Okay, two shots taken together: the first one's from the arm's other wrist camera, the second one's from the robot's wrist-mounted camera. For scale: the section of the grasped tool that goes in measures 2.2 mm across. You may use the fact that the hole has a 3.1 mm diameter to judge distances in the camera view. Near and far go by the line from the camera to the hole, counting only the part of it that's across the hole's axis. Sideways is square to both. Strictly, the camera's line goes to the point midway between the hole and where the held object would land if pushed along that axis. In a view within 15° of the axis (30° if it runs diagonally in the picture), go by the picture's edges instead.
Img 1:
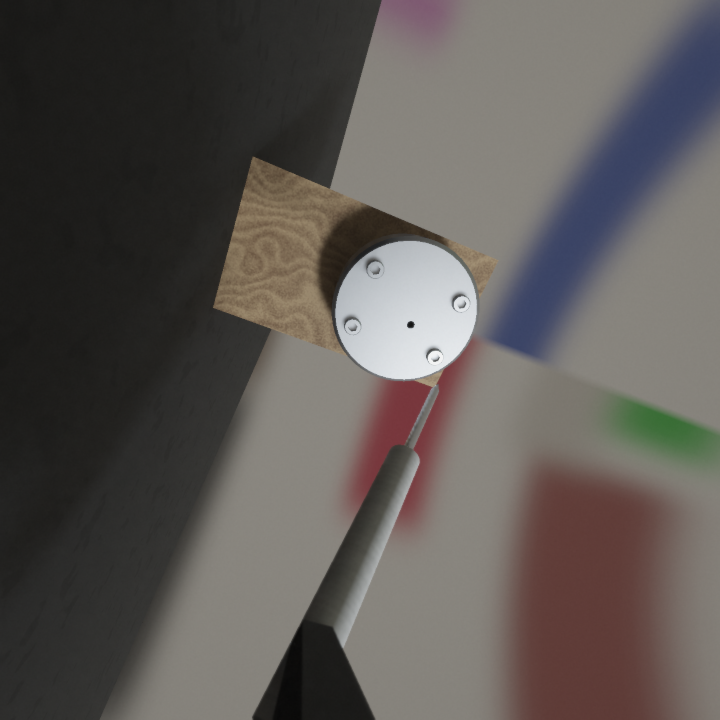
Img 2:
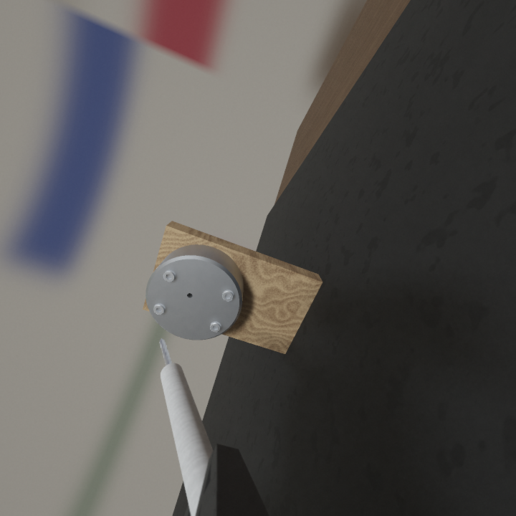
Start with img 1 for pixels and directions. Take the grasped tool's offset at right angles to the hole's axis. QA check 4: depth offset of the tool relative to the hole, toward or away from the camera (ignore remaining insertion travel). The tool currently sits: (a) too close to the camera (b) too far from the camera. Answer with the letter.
b
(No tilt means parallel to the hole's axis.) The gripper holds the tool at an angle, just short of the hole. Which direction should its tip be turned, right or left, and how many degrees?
Left, 28 degrees
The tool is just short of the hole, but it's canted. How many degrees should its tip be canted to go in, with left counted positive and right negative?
+28°
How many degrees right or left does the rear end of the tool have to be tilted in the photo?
28° right.
